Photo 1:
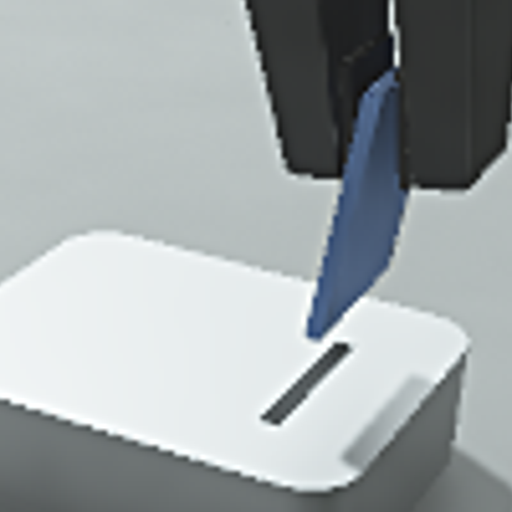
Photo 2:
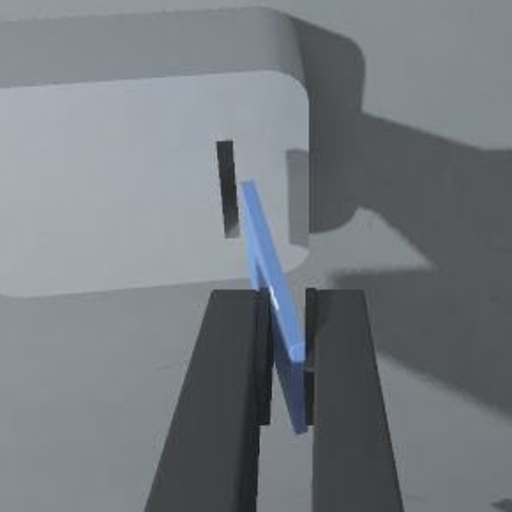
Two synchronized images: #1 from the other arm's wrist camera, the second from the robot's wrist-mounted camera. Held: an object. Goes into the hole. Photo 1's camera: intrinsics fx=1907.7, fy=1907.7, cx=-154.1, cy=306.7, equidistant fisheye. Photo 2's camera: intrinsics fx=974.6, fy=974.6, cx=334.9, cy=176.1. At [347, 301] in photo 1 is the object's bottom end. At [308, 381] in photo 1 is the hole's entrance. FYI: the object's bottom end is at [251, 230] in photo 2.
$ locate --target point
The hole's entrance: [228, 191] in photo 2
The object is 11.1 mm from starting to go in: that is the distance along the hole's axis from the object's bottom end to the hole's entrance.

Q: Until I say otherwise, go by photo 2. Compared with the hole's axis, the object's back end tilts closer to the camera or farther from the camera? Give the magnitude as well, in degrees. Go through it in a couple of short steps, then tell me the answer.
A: If it were straight, the object would be seen about 49° from end-on
It's seen about 50° from end-on
Its back end leans 50 - 49 = 1° farther from the camera, so its leading end points closer to the camera
Final answer: 1° farther
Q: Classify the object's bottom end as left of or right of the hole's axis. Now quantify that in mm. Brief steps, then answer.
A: Leading end at [251, 230], hole at [228, 191]
Gap along the axis ≈ 11.1 mm
Pushed straight in, it lands at [246, 182]
Its miss has a component of 19.0 px right
Scale that way ≈ 5.77 px/mm
Offset = 19.0 / 5.77 = 3.3 mm
Final answer: 3.3 mm right
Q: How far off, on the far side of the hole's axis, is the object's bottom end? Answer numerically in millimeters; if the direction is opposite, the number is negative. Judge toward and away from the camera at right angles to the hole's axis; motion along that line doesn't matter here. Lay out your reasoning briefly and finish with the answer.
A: Photo 2: leading end at [251, 230], hole at [228, 191]
Photo 1: leading end at [347, 301], hole at [308, 381]
Let g be the gap along the axis, d the offset away from photo 2's camera, and s the offset to the right in photo 2
s ≈ 3.3 mm
In photo 2 it looks 6.6 mm out along the axis: 0.72 g + 0.69 d - 0.01 s = 6.6
In photo 1 it looks 10.1 mm out along the axis: 0.88 g - 0.44 d - 0.16 s = 10.1
Solving: g = 11.1 mm, d = -2.0 mm
Final answer: -2.0
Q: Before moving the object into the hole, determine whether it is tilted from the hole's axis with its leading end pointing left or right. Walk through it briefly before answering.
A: Leading end at [251, 230]
30 mm back along its center line: [296, 381]
If it were straight, that would be at [265, 385]
The difference has a component of 31.7 px right
At about 6.91 px/mm, that's 31.7 / 6.91 = 4.6 mm
Its back end leans asin(4.6 / 30) = 9° that way, so its leading end points left
Final answer: left
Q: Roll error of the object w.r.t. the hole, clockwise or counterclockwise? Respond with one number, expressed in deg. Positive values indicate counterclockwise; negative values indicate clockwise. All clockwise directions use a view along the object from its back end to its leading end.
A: 1
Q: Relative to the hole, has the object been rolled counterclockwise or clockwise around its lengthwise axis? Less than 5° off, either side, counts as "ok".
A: ok
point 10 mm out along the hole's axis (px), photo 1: [315, 309]
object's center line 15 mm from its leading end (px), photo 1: [376, 193]
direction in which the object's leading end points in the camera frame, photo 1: [-0.10, 0.85, 0.52]
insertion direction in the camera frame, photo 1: [0.02, 0.90, 0.44]
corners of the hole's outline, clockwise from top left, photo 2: [215, 141], [232, 140], [240, 237], [225, 238]
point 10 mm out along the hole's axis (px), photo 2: [231, 235]
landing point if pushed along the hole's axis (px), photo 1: [339, 382]
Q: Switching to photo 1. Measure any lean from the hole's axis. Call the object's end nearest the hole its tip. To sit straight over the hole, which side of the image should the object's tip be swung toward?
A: Right
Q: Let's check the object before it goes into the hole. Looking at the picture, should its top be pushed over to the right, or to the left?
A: Left
